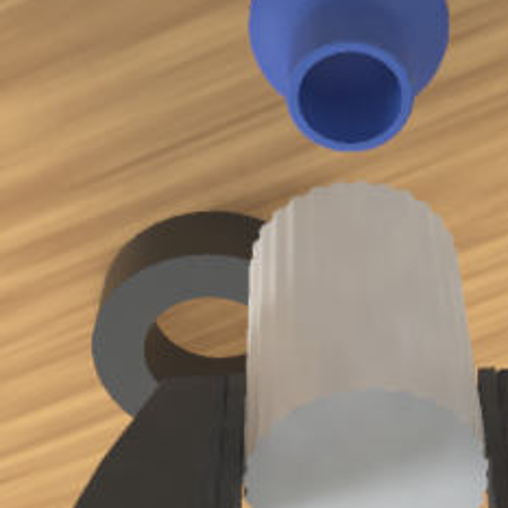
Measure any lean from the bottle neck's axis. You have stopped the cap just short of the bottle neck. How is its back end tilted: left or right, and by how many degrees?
Right, 1.6°

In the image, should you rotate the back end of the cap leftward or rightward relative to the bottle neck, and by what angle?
Leftward, 1.6°

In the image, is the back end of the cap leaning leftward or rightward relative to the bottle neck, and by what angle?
Rightward, 1.6°

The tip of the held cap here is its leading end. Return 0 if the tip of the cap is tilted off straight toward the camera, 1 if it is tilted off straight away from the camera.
0

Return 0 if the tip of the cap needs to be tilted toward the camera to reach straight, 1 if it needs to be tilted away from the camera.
1

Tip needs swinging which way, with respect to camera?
Away from the camera.
